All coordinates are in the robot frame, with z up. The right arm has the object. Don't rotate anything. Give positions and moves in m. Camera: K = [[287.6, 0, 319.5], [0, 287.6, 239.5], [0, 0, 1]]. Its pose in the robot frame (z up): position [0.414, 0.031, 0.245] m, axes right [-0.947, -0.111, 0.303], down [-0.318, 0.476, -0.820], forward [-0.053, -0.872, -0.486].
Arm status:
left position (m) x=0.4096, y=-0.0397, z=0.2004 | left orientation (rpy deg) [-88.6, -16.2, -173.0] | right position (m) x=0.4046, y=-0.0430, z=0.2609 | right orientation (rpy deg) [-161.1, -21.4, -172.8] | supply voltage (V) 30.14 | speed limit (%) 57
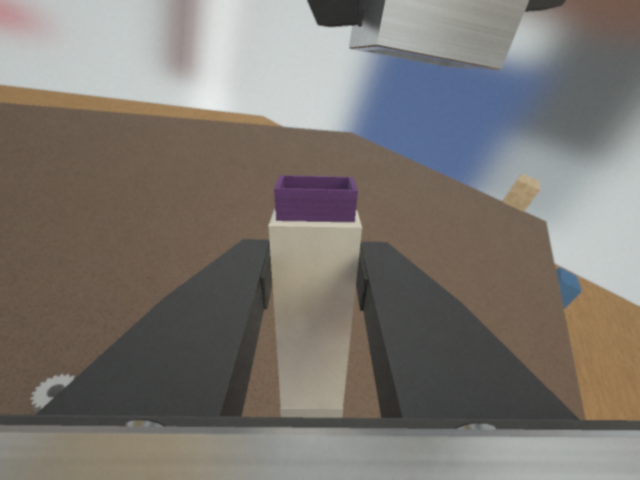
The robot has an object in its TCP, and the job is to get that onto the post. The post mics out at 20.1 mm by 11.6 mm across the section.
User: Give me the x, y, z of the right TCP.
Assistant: x=0.4046, y=-0.0430, z=0.2609
